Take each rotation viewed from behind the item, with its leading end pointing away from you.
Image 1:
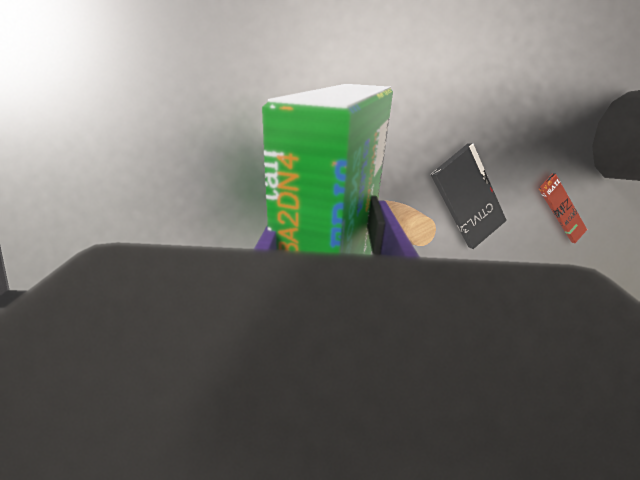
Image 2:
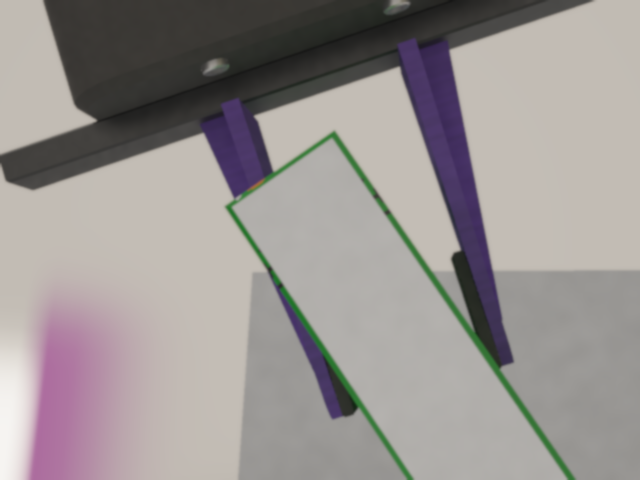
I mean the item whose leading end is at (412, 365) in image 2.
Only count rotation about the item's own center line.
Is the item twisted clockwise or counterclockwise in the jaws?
Clockwise

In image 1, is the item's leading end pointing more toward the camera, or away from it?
Away
